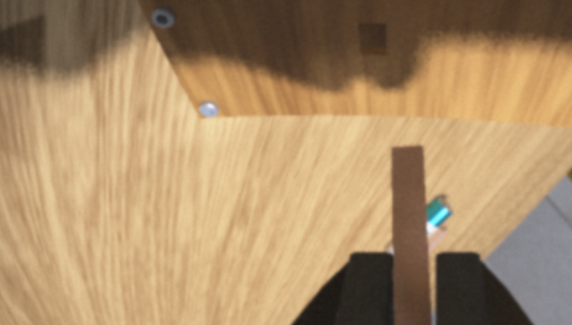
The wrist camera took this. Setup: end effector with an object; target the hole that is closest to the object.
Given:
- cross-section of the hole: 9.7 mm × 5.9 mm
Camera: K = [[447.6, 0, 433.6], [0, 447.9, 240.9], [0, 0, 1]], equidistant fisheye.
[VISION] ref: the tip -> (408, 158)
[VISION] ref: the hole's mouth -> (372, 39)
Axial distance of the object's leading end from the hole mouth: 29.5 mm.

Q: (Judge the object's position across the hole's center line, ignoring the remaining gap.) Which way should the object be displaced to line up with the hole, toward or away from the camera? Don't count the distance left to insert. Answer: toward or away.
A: toward

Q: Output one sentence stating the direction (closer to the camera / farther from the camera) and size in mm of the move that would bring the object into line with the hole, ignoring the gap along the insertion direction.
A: Move it 2 mm closer to the camera.

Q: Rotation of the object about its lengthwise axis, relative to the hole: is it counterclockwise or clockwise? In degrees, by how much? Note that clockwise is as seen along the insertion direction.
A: Counterclockwise, 4 deg

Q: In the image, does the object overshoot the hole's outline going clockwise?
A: No.

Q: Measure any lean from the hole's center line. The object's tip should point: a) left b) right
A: b

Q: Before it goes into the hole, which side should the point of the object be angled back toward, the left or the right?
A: It should be angled back toward the right.

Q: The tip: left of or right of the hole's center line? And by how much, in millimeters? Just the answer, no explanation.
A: Right, 9 mm

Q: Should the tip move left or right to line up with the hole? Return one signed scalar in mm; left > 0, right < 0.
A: 9
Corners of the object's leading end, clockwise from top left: (395, 146), (419, 145), (421, 168), (398, 170)
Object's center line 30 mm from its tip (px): (414, 318)
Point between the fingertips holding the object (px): (415, 290)
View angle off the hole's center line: 43 deg
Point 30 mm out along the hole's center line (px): (360, 152)
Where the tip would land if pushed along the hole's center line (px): (412, 48)
